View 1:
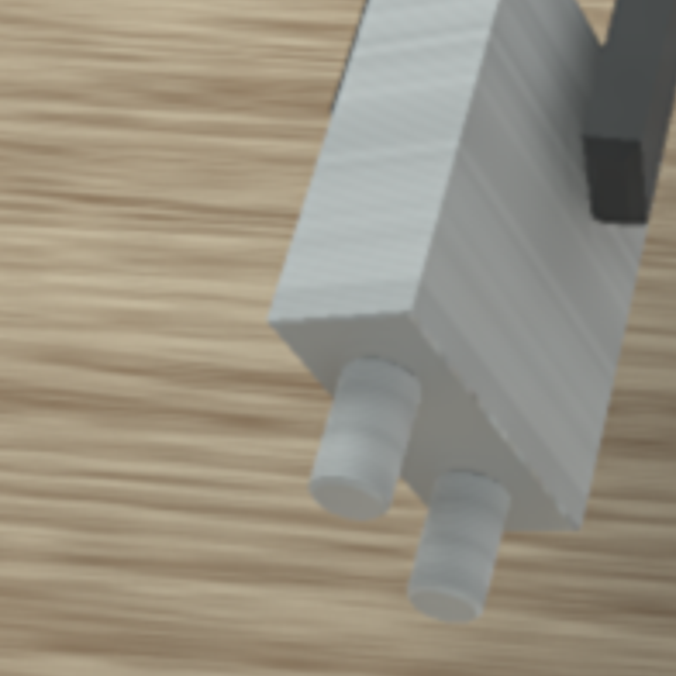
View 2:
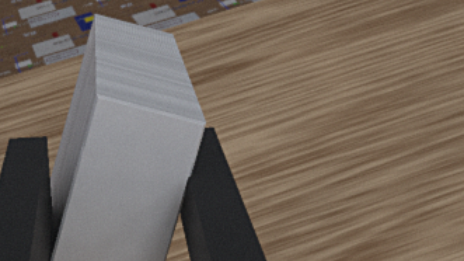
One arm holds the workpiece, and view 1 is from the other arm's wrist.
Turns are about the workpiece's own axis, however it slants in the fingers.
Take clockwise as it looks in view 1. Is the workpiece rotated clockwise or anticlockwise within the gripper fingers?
anticlockwise
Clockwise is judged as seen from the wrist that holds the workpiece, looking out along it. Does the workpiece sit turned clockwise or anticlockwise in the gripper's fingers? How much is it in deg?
clockwise, 18 degrees
